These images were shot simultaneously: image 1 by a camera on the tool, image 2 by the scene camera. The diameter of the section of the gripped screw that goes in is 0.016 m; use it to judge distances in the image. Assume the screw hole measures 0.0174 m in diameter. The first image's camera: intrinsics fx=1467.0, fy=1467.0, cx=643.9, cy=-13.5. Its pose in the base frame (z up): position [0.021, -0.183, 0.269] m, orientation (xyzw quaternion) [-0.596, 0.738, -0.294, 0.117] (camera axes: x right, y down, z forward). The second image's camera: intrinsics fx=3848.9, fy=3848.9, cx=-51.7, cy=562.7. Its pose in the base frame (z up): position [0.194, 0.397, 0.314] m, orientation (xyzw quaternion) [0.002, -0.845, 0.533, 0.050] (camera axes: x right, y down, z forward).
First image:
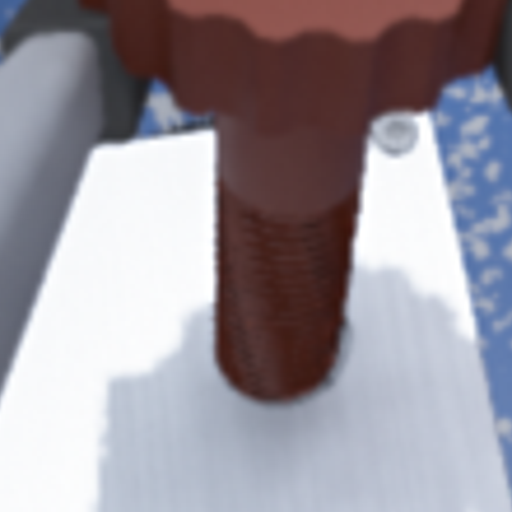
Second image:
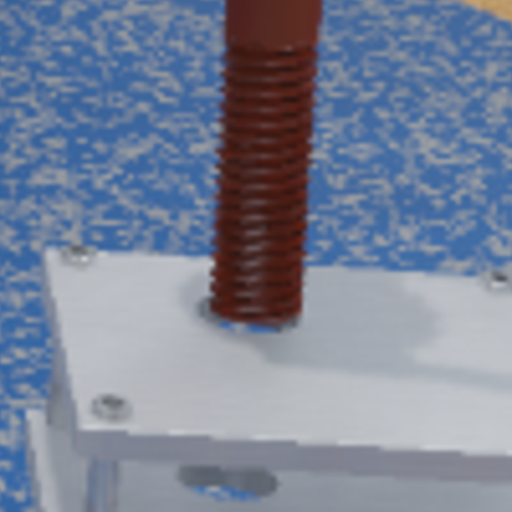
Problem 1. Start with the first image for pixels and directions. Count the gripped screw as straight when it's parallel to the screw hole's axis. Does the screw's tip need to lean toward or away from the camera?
It needs to lean away from the camera.

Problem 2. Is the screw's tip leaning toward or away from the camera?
It's leaning toward the camera.

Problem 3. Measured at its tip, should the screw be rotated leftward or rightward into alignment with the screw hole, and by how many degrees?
Rightward, 3°

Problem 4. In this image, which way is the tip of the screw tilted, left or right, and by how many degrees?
Left, 3 degrees
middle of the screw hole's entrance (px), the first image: x=283, y=341
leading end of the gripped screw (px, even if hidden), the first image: x=277, y=347
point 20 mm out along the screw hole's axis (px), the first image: x=279, y=276
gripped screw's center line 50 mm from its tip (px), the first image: x=294, y=129
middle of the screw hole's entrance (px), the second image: x=248, y=313
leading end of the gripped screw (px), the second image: x=255, y=311
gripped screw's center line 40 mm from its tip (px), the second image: x=269, y=73
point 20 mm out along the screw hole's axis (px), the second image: x=263, y=198
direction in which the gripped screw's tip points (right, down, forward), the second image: [-0.03, 0.93, 0.37]
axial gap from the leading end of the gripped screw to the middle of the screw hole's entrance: 1 mm
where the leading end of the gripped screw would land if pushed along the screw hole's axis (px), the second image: x=254, y=315
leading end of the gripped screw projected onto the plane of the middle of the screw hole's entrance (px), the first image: x=277, y=349
